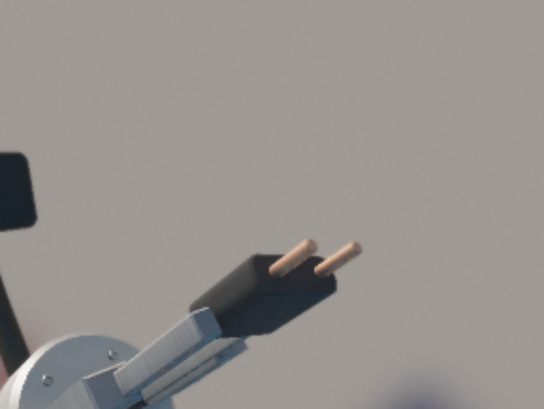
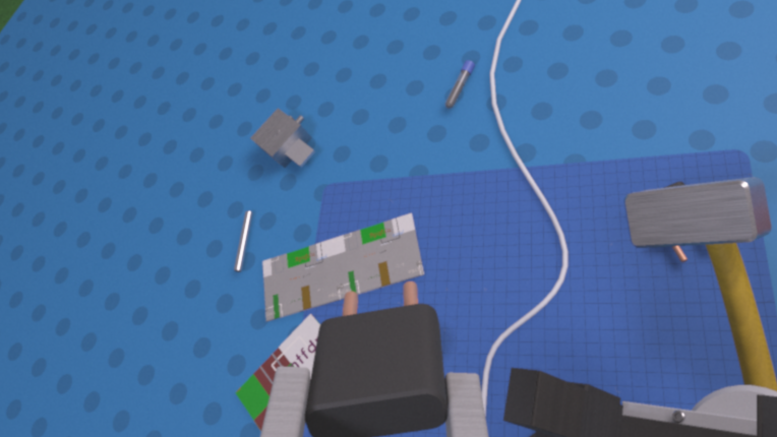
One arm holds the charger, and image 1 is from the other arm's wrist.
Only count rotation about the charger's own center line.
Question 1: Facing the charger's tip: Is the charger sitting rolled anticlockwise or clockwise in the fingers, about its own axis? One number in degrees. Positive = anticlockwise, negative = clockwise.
-14

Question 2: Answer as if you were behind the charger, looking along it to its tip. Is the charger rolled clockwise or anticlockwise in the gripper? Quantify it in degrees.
anticlockwise, 14°

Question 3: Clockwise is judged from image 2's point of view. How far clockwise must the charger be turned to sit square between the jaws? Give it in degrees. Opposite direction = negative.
14

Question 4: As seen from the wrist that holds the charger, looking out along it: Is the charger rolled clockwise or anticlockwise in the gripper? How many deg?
anticlockwise, 14°

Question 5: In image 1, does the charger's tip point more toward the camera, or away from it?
toward
